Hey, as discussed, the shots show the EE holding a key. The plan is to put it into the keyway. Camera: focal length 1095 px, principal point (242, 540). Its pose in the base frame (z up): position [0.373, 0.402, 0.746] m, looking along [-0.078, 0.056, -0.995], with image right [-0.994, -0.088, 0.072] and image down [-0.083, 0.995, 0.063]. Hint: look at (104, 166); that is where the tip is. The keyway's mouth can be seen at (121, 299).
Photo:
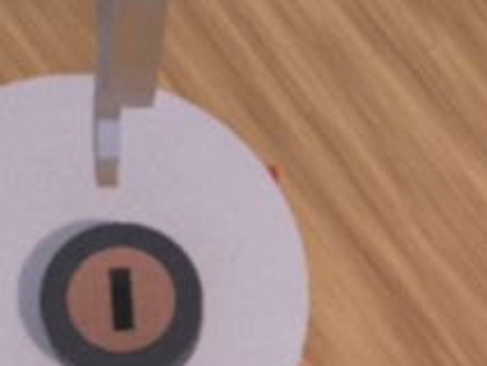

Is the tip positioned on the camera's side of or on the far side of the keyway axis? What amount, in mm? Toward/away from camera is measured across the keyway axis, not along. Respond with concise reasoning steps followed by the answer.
Tip at (104, 166), keyway at (121, 299)
Gap along the axis ≈ 30.0 mm
Pushed straight in, it lands at (120, 274)
Its miss has a component of 25.1 px away from the camera
Scale that way ≈ 7.64 px/mm
Offset = 25.1 / 7.64 = 3.3 mm
Answer: Far side, 3.3 mm

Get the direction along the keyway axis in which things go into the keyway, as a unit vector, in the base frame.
[-0.03, 0.18, -0.98]

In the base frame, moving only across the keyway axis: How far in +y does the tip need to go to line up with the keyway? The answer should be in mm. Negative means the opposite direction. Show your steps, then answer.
Move right ≈ -0.3 mm, along [-0.97, -0.23, -0.01]
Move away from the camera ≈ -3.3 mm, along [0.23, -0.96, -0.18]
y: -0.3 × -0.23 + -3.3 × -0.96 = 3.2 mm
Answer: +3.2

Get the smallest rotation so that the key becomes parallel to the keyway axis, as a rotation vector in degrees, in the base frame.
[-1, 5, 1]

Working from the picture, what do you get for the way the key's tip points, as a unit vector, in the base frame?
[0.06, 0.19, -0.98]

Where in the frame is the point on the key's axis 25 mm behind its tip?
(113, 19)

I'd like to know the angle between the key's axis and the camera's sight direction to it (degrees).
26 degrees

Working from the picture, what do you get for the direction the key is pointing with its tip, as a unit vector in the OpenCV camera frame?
[-0.15, 0.12, 0.98]

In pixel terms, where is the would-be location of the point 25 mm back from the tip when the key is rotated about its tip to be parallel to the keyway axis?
(82, 18)

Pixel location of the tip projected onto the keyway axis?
(106, 198)
